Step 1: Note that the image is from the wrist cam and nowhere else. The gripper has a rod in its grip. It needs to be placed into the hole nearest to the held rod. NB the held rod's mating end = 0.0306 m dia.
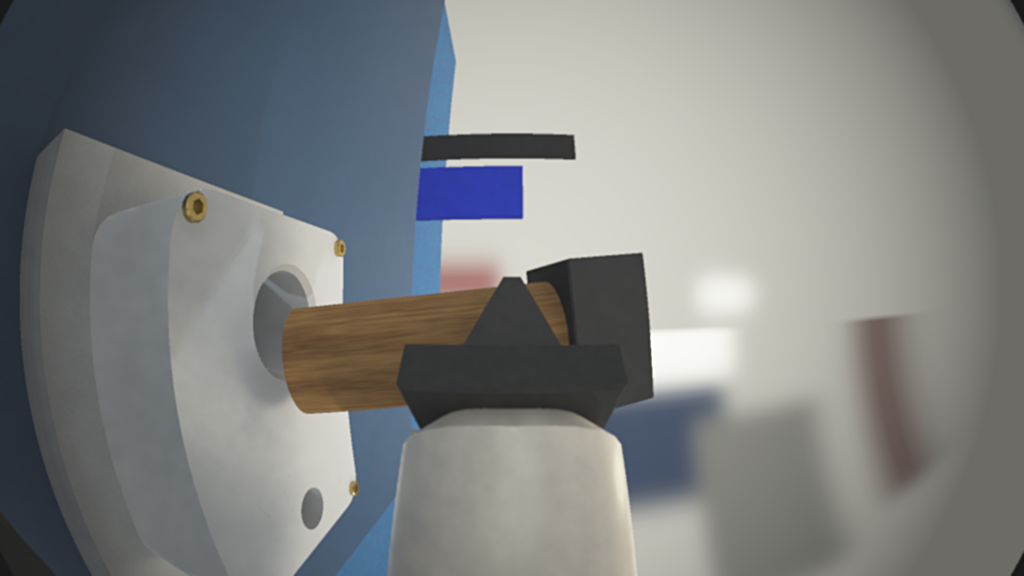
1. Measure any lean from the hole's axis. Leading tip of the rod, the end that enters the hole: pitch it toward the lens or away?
Away
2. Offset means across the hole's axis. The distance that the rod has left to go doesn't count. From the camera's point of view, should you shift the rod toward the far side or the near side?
The far side
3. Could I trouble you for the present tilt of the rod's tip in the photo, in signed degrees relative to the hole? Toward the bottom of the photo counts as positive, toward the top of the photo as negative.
+8°
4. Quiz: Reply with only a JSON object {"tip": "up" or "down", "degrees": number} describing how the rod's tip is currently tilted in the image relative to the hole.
{"tip": "down", "degrees": 8}
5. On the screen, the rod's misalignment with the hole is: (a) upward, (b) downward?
(b) downward
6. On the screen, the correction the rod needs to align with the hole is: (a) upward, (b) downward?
(a) upward
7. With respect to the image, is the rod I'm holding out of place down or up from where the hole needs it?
down
